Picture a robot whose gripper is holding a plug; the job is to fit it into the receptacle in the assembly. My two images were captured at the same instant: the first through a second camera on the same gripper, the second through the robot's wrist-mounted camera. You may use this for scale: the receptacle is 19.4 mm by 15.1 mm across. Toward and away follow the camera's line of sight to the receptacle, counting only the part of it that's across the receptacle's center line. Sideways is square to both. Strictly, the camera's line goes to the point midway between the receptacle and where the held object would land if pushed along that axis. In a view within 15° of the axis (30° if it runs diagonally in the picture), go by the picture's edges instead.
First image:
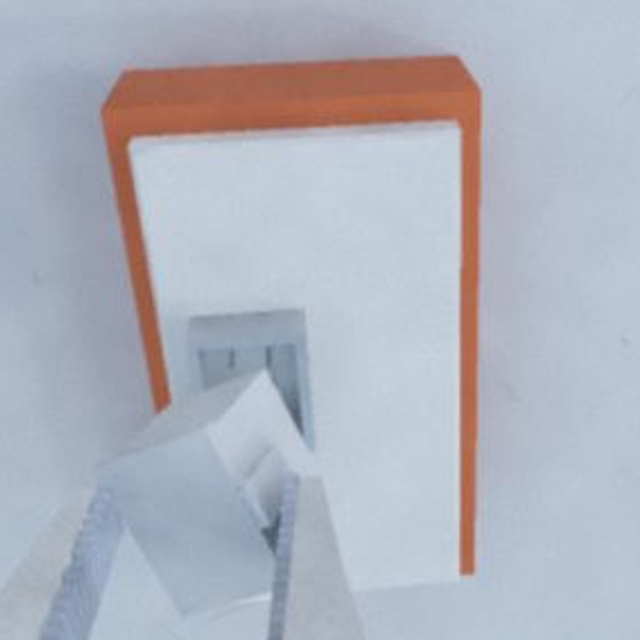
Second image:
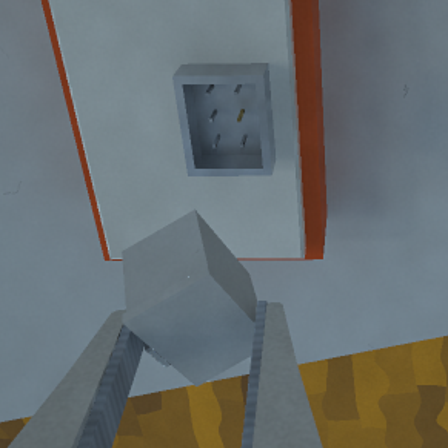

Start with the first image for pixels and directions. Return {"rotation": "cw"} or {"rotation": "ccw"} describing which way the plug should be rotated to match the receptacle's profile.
{"rotation": "cw"}
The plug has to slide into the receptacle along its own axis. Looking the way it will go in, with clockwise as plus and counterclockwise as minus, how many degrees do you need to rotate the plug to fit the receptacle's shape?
+24°
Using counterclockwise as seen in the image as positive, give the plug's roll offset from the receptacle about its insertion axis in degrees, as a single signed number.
24
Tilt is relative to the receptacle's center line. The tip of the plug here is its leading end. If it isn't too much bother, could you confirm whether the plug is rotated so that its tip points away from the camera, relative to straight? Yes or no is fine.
Yes
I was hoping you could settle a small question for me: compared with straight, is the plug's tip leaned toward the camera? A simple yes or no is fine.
No
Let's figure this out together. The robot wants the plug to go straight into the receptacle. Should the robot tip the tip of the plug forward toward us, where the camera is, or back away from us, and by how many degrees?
Forward toward us, 5 degrees.
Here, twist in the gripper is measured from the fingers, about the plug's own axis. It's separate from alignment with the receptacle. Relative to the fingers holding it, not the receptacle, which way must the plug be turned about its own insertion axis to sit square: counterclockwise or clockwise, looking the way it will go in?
Clockwise
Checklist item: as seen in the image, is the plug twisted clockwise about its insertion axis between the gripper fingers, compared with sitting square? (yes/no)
No
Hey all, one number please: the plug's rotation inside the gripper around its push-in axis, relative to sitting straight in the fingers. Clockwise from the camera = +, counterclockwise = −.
-24°
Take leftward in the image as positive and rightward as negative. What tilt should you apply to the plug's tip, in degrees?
20°
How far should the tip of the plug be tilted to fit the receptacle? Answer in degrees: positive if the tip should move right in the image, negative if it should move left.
-20°
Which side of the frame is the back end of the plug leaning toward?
Left
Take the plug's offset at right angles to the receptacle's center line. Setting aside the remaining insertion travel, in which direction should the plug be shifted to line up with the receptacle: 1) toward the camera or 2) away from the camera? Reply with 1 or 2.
2
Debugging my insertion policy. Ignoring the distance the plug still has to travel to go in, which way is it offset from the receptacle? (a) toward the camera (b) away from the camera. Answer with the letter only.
a
